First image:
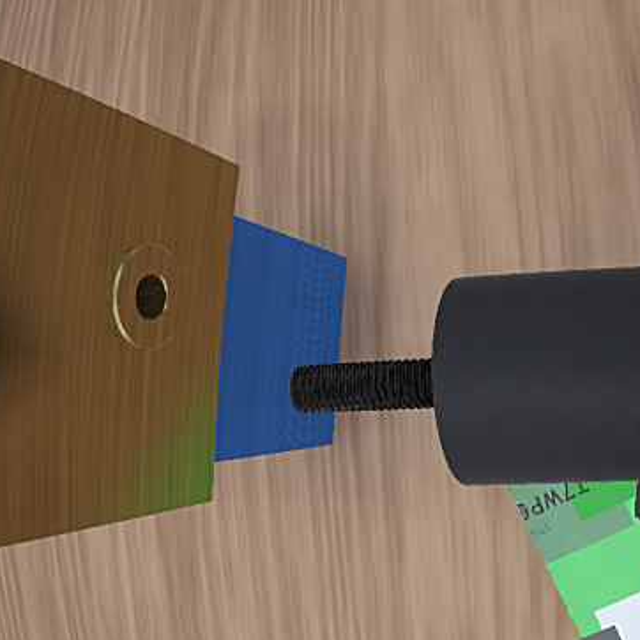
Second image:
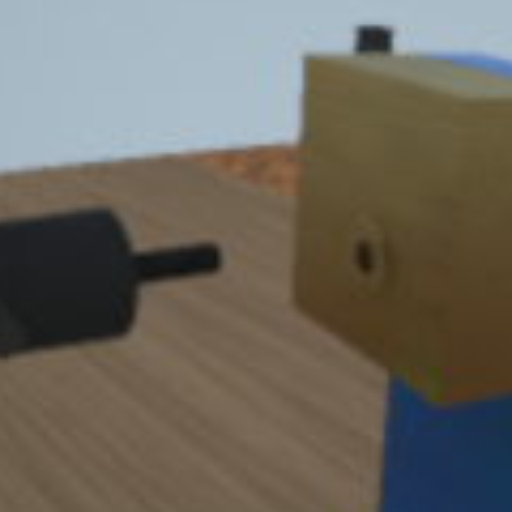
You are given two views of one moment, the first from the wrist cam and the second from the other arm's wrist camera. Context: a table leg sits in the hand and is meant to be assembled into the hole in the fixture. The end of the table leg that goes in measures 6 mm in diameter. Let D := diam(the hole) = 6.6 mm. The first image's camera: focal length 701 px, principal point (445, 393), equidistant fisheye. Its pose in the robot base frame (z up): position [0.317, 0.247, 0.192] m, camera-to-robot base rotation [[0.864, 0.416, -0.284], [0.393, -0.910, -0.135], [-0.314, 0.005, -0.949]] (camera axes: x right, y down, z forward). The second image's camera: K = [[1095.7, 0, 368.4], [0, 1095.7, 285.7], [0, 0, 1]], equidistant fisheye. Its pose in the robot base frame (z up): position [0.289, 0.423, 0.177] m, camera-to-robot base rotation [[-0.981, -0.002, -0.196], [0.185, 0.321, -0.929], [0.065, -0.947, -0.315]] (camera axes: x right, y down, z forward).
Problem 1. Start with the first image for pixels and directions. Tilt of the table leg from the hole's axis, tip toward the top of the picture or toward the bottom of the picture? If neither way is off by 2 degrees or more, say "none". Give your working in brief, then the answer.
Tip at (300, 389)
30 mm back along its center line: (541, 378)
If it were straight, that would be at (540, 411)
The difference has a component of 33.4 px toward the top of the picture
At about 9.12 px/mm, that's 33.4 / 9.12 = 3.7 mm
Its tail end leans asin(3.7 / 30) = 7° that way, so its tip points toward the bottom of the picture
=> Down
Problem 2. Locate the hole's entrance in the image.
(152, 297)
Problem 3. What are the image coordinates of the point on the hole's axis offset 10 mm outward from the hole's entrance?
(206, 297)
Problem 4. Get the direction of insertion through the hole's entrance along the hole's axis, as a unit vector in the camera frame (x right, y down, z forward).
[-0.95, -0.08, 0.31]
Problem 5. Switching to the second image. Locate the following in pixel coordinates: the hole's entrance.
(364, 258)
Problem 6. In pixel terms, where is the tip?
(214, 257)
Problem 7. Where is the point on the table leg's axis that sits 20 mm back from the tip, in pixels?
(117, 271)
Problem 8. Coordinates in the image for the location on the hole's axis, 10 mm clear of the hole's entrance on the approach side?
(317, 264)
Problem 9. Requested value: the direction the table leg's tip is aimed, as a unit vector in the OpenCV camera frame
[0.79, -0.14, 0.60]
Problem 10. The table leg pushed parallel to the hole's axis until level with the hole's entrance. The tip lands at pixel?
(335, 245)
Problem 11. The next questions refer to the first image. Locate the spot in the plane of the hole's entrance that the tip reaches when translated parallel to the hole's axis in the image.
(148, 375)
